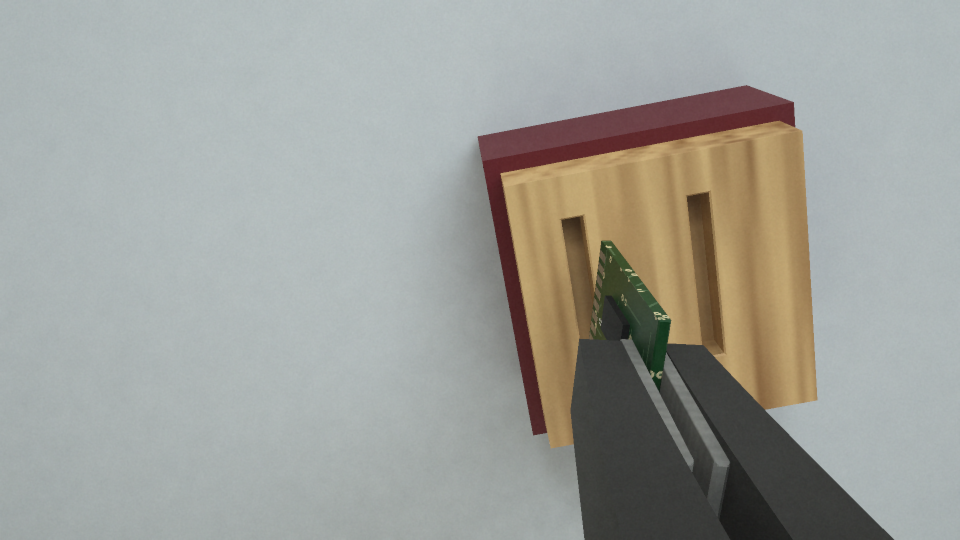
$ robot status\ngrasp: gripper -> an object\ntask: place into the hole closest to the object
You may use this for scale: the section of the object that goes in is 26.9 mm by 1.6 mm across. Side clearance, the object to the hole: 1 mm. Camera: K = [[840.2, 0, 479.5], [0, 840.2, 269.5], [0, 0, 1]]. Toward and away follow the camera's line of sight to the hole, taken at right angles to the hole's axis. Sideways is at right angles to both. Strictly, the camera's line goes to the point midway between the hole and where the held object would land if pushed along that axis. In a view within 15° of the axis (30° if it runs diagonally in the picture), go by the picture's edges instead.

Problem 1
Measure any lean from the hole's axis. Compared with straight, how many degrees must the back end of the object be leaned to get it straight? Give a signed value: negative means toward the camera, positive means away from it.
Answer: -2°
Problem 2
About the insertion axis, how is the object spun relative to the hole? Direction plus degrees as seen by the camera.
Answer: CW 15°
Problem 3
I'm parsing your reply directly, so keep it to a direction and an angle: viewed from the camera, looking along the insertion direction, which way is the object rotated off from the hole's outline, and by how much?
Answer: clockwise 15°
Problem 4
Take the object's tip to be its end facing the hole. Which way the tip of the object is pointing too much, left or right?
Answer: It points too much to the left.
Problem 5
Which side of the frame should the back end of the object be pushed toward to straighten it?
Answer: Left
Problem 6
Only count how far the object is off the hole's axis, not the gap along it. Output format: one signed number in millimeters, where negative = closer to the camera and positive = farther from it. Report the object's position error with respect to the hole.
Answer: 1.3
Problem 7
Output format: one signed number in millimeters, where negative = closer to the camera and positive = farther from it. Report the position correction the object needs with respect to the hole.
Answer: -1.3
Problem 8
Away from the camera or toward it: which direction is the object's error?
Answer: Away from the camera.
